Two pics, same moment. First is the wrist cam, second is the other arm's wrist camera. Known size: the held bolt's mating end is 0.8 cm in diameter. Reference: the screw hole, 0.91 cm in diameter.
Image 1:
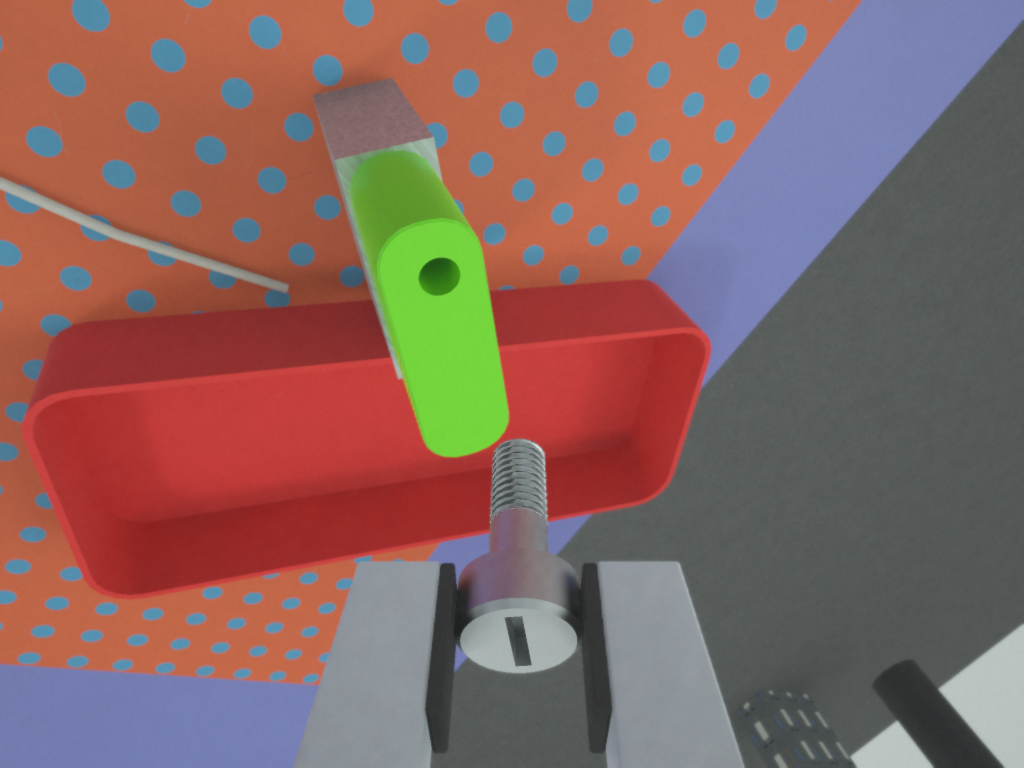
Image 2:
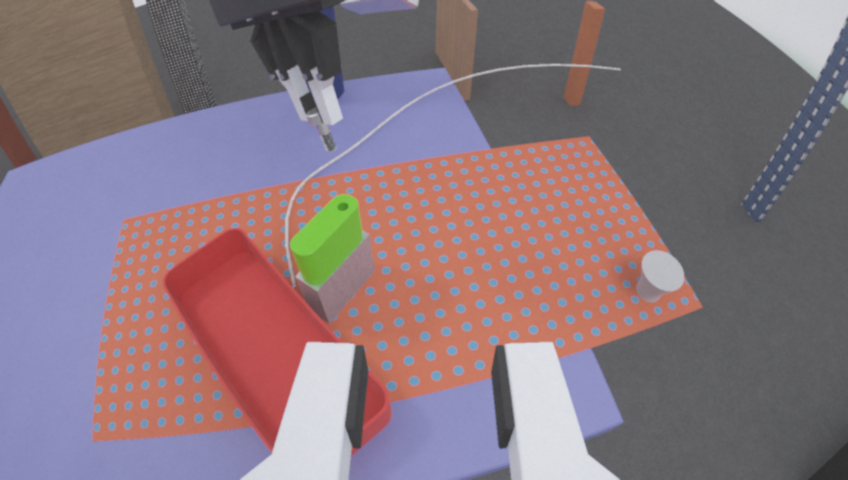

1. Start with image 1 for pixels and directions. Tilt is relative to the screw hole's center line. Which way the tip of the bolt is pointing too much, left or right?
It points too much to the right.
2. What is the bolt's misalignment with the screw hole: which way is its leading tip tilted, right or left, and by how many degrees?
Right, 17.5 degrees
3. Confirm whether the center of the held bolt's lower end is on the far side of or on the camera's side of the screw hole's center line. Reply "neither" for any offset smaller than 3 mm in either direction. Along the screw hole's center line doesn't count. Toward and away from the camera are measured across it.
neither
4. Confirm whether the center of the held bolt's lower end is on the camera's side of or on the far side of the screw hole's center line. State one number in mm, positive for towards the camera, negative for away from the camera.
0.7
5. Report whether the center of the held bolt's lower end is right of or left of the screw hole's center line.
Left
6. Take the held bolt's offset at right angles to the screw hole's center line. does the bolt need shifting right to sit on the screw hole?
yes
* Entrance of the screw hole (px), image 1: [439, 276]
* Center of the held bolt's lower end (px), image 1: [518, 456]
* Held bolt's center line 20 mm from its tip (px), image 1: [518, 565]
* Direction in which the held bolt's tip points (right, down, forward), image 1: [0.00, -0.63, 0.78]
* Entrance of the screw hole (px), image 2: [342, 206]
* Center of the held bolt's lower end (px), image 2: [331, 149]
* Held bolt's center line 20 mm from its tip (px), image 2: [321, 124]
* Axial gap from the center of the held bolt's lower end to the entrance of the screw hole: 57.4 mm
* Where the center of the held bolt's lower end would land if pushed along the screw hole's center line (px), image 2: [341, 205]
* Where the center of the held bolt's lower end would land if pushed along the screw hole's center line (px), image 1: [433, 276]
